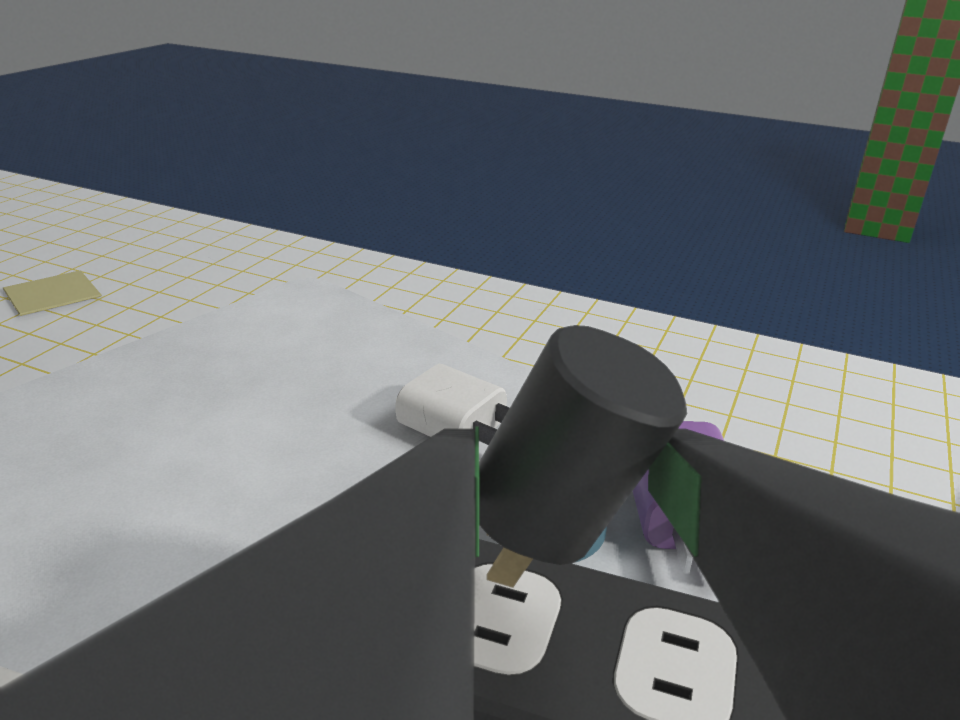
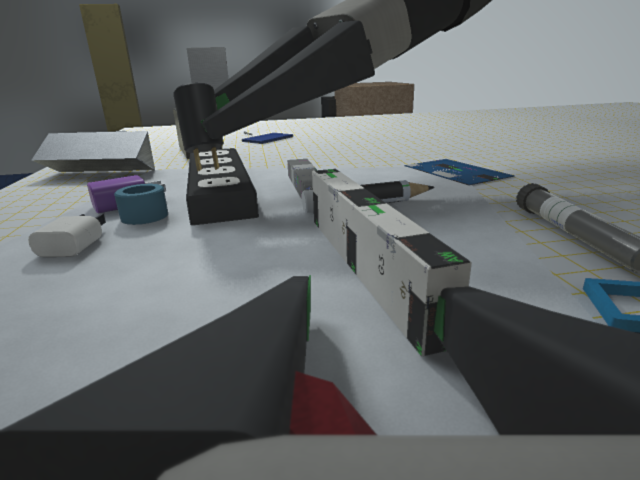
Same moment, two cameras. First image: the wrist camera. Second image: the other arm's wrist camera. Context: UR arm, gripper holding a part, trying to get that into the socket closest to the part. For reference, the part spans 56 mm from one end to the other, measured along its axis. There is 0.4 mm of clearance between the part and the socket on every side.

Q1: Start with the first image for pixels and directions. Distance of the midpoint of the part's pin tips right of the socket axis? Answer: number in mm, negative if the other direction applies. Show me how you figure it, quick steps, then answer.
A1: Tip at (498, 559), socket at (501, 613)
Gap along the axis ≈ 9.8 mm
Pushed straight in, it lands at (497, 591)
Its miss has a component of 5.1 px left
Scale that way ≈ 4.47 px/mm
Offset = 5.1 / 4.47 = 1.1 mm
=> -1.1

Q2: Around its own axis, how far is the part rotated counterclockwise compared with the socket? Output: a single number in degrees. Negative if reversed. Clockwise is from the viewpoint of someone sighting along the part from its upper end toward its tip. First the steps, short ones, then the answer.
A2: Across its tip, its midline runs from (485, 555) to (511, 563)
Matched to the socket, that would run from (486, 552) to (511, 566)
So it's rolled about 19° counterclockwise
=> +19

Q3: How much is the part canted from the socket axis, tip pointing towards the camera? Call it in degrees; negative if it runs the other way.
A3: -3

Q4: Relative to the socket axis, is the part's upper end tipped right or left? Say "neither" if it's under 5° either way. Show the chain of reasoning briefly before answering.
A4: Tip at (498, 559)
50 mm back along its center line: (605, 393)
If it were straight, that would be at (509, 365)
The difference has a component of 97.7 px right
At about 5.29 px/mm, that's 97.7 / 5.29 = 18.5 mm
Its upper end leans asin(18.5 / 50) = 22° that way, so its tip points left
=> Right

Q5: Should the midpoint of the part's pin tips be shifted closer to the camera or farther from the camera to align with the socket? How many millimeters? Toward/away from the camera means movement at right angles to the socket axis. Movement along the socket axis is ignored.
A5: Closer, 6.5 mm

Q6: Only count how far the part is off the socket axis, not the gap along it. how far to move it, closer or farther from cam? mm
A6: closer, 6.5 mm
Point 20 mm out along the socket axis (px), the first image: (505, 546)
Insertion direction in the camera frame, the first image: [-0.03, 0.86, 0.50]
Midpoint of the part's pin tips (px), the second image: (208, 169)
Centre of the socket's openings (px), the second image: (218, 181)
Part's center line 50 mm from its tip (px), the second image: (194, 98)
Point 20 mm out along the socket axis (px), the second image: (215, 153)
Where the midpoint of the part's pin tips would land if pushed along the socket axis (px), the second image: (210, 183)
